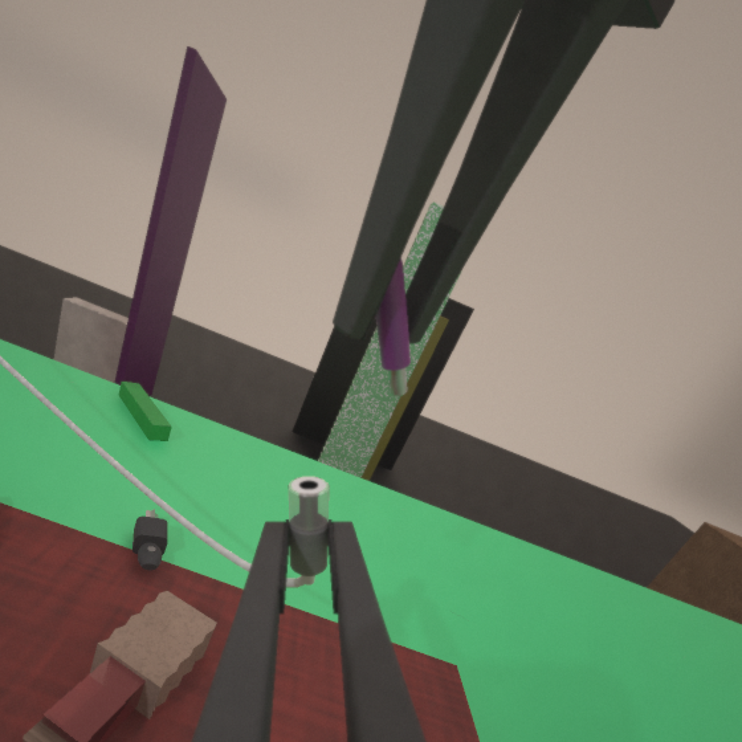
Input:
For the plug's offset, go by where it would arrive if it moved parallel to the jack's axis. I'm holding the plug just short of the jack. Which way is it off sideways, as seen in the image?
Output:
Right.
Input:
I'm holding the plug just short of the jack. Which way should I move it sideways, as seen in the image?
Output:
Left.
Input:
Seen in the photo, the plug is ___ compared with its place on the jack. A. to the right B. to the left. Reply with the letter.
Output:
A
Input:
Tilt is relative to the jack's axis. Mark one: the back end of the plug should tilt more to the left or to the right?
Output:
right
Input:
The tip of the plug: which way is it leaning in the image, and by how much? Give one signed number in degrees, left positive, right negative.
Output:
-10.7°
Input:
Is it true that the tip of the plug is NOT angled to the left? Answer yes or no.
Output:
yes
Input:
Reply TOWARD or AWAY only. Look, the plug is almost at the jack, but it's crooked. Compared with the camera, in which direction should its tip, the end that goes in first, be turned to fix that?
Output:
TOWARD
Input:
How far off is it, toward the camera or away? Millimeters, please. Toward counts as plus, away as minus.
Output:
-30.7 mm
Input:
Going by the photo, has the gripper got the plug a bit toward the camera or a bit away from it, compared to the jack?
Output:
A bit away from the camera, 30.7 mm.
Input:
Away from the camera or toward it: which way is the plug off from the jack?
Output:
away
